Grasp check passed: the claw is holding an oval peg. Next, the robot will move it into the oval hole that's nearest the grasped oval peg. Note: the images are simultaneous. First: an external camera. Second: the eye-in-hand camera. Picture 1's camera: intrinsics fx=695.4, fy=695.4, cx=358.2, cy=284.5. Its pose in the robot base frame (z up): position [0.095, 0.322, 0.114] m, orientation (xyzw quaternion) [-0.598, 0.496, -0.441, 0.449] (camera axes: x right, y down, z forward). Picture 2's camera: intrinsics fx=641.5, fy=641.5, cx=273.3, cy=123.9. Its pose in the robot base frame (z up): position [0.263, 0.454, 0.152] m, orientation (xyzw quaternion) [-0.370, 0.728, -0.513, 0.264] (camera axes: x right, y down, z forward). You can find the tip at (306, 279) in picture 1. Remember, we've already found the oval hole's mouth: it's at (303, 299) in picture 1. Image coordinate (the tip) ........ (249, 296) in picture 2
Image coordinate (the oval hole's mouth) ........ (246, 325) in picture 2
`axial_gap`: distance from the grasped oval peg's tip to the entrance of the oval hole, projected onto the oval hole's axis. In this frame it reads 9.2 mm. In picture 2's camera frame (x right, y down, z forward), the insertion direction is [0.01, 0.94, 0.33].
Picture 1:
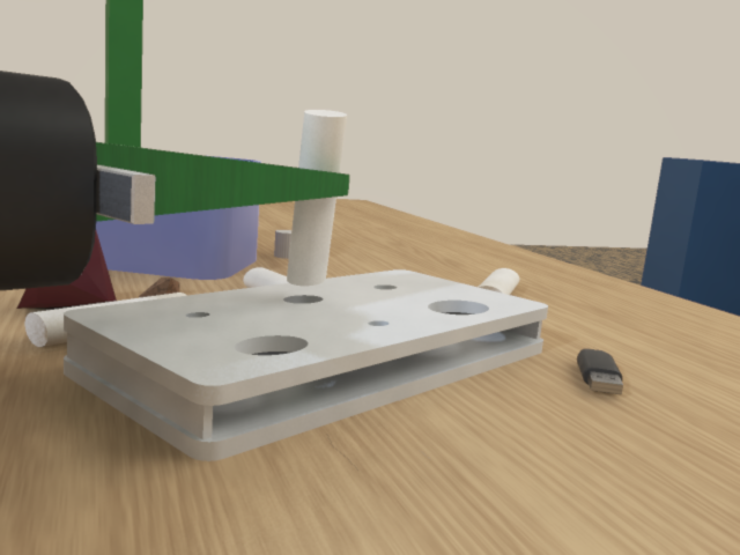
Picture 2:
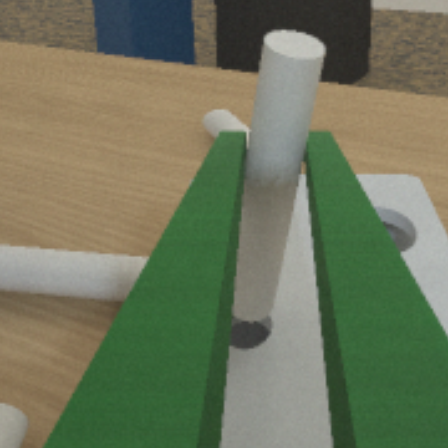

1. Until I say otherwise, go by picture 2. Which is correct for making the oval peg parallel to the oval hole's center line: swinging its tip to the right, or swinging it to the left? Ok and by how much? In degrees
9° right
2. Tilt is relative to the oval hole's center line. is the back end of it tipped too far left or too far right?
right
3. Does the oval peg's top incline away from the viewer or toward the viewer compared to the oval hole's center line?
Toward
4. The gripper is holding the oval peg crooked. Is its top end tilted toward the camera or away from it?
toward
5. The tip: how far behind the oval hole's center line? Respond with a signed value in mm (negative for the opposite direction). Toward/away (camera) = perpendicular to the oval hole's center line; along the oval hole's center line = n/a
-0.1
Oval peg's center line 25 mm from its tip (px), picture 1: (312, 224)
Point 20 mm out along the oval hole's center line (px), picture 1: (306, 254)
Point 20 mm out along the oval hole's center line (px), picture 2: (244, 260)
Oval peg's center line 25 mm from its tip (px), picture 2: (263, 217)
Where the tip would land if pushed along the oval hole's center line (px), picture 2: (250, 325)
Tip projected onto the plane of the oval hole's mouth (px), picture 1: (304, 299)
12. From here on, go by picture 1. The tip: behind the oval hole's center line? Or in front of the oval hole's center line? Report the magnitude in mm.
0.8 mm in front
